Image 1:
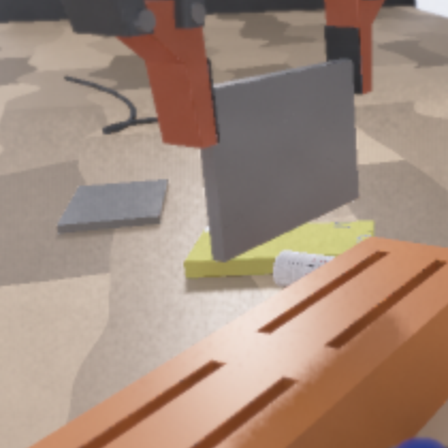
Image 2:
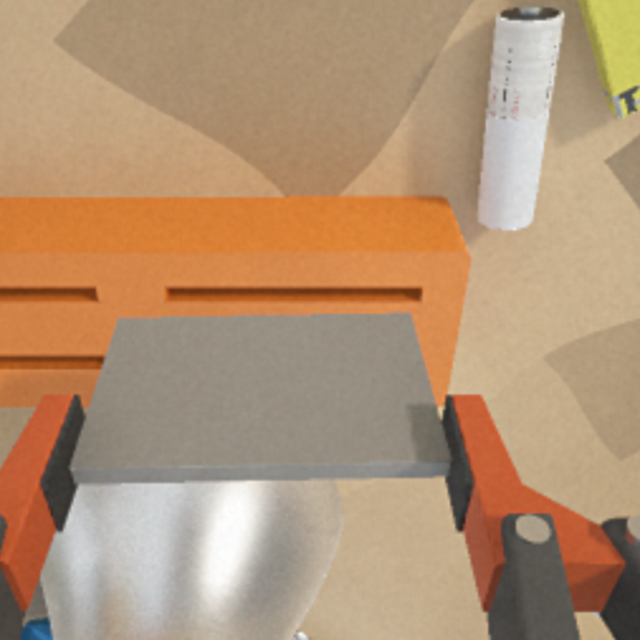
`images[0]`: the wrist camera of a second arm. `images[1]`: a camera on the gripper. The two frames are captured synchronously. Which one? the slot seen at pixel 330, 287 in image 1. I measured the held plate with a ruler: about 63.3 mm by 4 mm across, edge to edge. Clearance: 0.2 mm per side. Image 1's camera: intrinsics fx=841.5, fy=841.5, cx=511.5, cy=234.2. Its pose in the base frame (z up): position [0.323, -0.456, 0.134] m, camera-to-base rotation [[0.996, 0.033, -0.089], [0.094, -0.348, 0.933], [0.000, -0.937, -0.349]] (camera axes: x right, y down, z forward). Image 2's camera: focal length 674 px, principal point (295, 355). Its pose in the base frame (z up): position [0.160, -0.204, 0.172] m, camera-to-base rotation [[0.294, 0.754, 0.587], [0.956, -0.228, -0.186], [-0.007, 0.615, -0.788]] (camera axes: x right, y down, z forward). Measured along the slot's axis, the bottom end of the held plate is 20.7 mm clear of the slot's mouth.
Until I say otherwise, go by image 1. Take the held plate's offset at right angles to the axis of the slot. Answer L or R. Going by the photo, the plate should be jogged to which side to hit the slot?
R
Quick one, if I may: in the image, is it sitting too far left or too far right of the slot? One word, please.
left
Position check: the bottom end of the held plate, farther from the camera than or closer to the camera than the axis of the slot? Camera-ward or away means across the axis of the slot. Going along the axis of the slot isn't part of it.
Closer
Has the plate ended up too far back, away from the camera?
No
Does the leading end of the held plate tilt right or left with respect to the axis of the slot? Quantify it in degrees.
Left, 1°
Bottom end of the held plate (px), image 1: (294, 226)
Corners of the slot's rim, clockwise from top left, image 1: (255, 331), (378, 250), (390, 252), (269, 334)
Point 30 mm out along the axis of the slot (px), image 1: (322, 191)
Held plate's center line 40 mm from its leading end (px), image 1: (283, 86)
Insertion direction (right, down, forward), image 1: [0.00, 0.94, 0.35]
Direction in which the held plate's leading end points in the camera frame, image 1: [-0.01, 0.95, 0.32]
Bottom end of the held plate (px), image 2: (265, 322)
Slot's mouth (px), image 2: (293, 295)
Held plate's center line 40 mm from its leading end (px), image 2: (262, 456)
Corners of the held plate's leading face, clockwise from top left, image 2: (118, 317), (410, 312), (408, 327), (121, 332)
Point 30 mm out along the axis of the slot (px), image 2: (292, 371)
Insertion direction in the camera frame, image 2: [0.01, -0.62, 0.79]
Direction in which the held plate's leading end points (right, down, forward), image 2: [-0.02, -0.62, 0.79]
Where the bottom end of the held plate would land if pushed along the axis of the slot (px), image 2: (268, 272)
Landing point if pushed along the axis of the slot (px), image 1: (300, 291)
